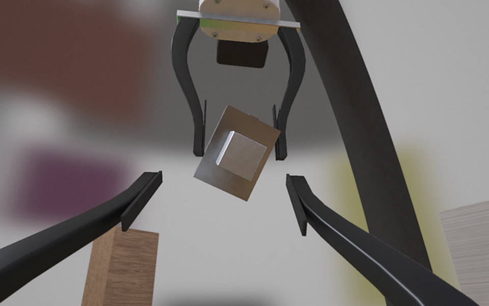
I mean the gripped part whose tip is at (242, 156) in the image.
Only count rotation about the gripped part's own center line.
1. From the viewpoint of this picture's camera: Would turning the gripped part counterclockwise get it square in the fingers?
yes
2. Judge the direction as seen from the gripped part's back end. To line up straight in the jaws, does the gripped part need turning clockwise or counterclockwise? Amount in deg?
clockwise, 23 deg
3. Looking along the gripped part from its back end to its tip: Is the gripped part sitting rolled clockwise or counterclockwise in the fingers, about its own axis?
counterclockwise
